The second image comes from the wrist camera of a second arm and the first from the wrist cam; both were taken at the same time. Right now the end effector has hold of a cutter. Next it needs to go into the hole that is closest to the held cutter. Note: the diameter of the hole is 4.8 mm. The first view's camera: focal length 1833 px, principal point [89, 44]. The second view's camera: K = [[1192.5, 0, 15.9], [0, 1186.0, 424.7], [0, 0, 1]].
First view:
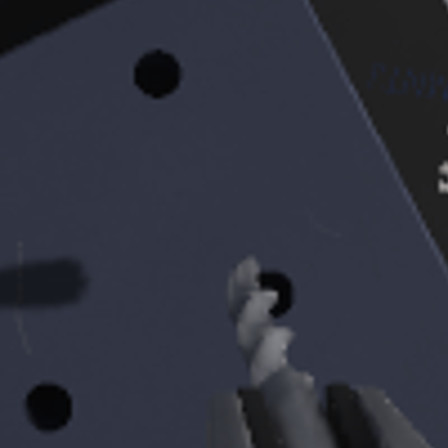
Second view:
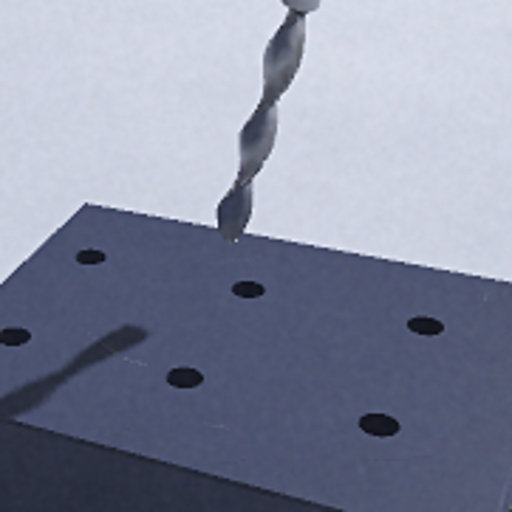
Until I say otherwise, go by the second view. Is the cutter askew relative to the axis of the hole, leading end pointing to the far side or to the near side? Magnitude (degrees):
Far side, 9 deg
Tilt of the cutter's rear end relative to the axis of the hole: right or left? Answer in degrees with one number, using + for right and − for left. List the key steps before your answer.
Leading end at [227, 233]
30 mm back along its center line: [290, 30]
If it were straight, that would be at [242, 10]
The difference has a component of 49.8 px right
At about 8.56 px/mm, that's 49.8 / 8.56 = 5.8 mm
Its rear end leans asin(5.8 / 30) = 11° that way, so its leading end points left
Answer: 11
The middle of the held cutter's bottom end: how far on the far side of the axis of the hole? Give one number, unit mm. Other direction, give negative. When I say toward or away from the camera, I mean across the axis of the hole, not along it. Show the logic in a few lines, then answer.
Leading end at [227, 233], hole at [248, 289]
Gap along the axis ≈ 9.2 mm
Pushed straight in, it lands at [223, 292]
Its miss has a component of 3.7 px to the near side
Scale that way ≈ 3.54 px/mm
Offset = 3.7 / 3.54 = 1.0 mm
Answer: -1.0
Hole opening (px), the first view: [269, 294]
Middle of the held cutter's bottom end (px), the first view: [244, 279]
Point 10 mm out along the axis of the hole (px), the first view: [278, 298]
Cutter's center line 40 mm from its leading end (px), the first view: [297, 428]
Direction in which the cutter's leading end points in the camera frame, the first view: [-0.01, -0.14, 0.99]
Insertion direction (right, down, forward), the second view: [0.04, 0.81, 0.59]
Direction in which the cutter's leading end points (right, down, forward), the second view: [-0.12, 0.68, 0.72]
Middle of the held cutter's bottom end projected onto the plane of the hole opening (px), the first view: [237, 276]
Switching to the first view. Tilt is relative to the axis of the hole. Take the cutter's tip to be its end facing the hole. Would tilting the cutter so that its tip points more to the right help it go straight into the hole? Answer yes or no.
yes
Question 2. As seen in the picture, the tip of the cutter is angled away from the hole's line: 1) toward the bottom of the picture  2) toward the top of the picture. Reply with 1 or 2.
2
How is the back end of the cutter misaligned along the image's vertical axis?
Tilted down
